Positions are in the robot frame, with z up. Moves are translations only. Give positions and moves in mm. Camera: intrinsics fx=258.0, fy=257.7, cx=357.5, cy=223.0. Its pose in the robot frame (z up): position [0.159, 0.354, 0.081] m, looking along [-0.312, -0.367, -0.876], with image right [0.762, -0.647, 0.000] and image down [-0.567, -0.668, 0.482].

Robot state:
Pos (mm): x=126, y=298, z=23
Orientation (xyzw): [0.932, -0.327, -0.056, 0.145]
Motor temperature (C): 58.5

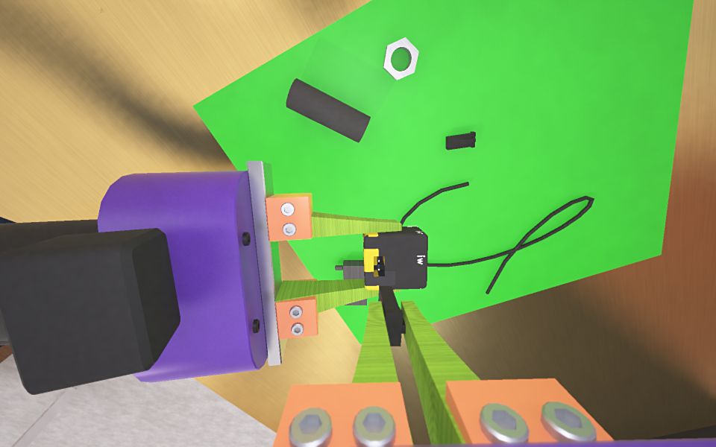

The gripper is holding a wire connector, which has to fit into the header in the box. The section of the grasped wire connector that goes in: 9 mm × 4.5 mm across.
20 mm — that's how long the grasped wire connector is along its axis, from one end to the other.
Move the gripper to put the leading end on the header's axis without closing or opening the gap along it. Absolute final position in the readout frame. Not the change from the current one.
x=128, y=301, z=22
